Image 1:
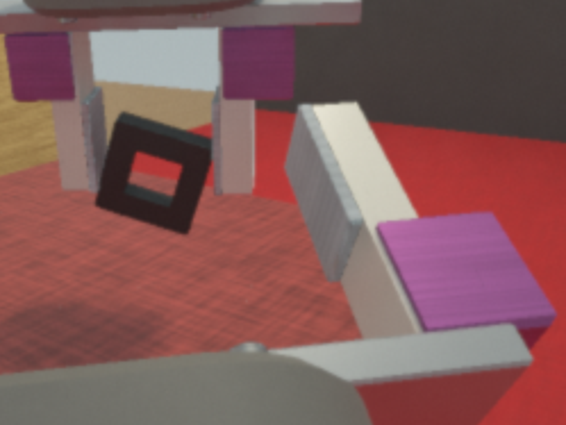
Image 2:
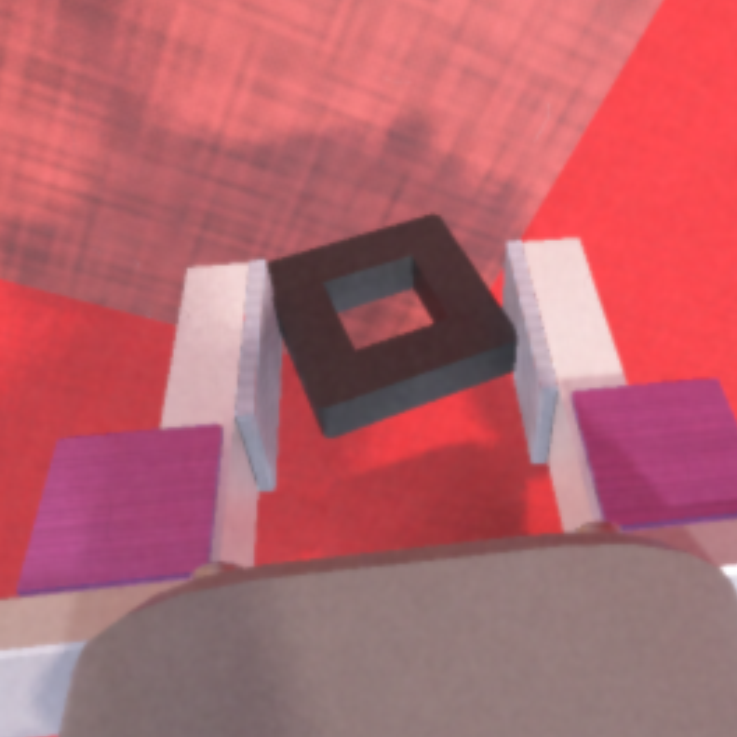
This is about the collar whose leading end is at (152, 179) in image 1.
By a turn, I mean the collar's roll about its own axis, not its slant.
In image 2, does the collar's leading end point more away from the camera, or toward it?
Away
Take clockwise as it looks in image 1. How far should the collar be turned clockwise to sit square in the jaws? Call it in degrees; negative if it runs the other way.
-18.1
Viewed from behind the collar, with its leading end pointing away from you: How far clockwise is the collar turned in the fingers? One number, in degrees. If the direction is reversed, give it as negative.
-18.1
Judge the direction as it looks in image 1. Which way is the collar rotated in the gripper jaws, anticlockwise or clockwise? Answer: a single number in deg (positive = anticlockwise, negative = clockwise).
-18.1
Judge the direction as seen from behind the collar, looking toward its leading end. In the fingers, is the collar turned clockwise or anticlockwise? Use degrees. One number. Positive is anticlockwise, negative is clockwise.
18.1
